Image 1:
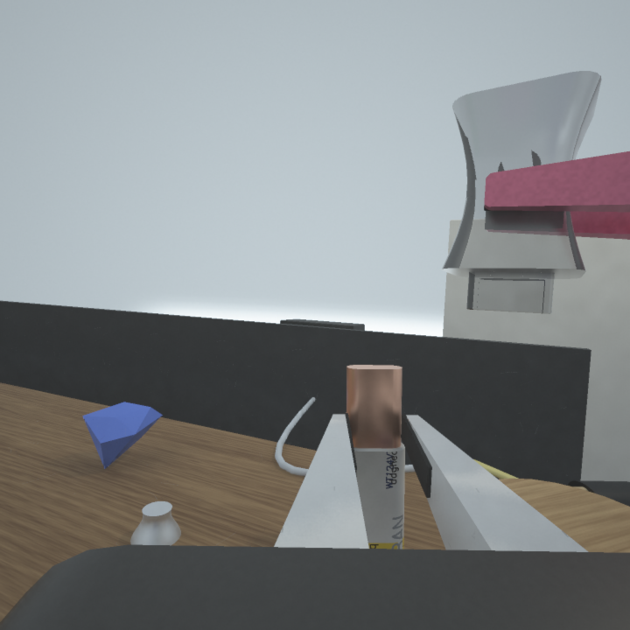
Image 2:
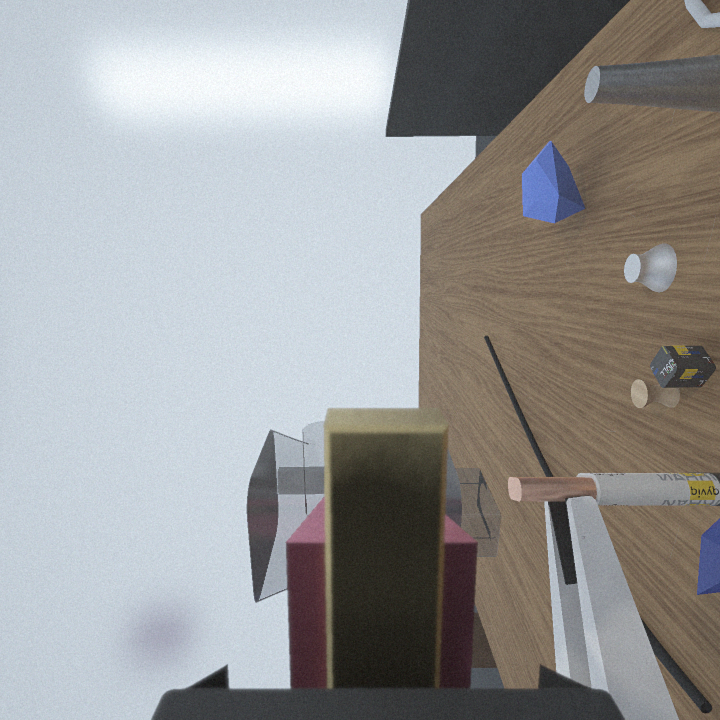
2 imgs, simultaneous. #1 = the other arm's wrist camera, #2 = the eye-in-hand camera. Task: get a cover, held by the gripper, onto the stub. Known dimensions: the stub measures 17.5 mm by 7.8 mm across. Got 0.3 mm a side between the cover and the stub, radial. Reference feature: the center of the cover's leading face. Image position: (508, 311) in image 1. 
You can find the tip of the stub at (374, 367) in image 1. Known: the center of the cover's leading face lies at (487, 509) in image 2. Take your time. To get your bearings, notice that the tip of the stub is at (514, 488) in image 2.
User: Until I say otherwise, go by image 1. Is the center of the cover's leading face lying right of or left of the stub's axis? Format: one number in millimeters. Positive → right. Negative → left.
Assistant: 39.6
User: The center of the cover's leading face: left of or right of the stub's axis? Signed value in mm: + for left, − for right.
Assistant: -39.6
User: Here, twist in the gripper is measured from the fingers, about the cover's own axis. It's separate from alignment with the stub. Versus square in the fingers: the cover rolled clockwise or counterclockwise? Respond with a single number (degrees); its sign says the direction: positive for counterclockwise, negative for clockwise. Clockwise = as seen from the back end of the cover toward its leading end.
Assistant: -7
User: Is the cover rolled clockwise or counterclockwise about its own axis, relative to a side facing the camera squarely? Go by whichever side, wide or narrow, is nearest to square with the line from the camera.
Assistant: clockwise
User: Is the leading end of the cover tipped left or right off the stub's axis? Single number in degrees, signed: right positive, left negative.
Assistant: -3
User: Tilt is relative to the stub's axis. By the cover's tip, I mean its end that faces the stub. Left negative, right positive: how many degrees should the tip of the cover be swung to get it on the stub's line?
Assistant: 3°
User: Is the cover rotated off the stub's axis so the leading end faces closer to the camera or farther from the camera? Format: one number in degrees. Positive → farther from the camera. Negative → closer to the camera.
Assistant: -1
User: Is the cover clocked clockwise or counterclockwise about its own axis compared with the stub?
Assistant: clockwise
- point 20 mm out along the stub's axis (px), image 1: (375, 304)
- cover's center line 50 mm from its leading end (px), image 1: (520, 146)
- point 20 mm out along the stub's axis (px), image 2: (457, 488)
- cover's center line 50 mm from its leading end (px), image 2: (302, 509)
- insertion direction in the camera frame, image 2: [1.00, -0.01, -0.05]
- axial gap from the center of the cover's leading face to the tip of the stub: 18.0 mm
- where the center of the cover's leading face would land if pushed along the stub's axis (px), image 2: (555, 509)
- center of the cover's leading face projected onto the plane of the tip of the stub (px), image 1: (507, 370)
